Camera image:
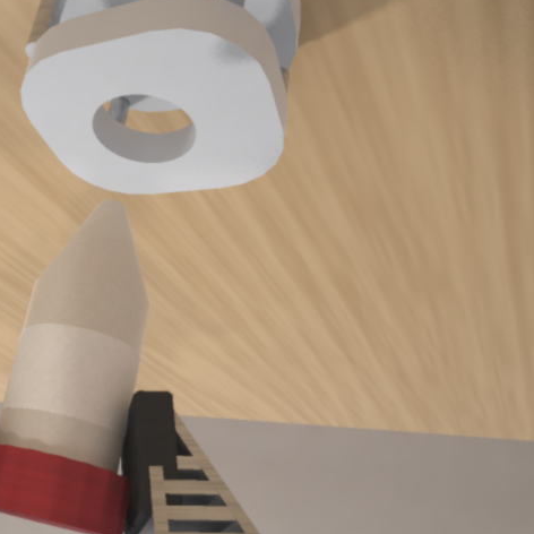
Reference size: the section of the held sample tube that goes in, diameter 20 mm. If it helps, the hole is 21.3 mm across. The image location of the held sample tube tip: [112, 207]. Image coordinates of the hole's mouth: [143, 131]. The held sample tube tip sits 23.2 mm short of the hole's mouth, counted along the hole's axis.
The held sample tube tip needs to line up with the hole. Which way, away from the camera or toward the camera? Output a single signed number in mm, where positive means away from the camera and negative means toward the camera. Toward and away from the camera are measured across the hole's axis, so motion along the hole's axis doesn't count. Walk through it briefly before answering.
Tip at [112, 207], hole at [143, 131]
Gap along the axis ≈ 23.2 mm
Pushed straight in, it lands at [136, 103]
Its miss has a component of 25.7 px toward the camera
Scale that way ≈ 3.34 px/mm
Offset = 25.7 / 3.34 = 7.7 mm
=> 7.7
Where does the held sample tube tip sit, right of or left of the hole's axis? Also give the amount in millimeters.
left, 2.5 mm
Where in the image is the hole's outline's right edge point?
[194, 141]
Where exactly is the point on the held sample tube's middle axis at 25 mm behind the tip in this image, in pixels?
[82, 336]
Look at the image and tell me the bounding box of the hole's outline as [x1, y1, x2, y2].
[92, 94, 196, 163]
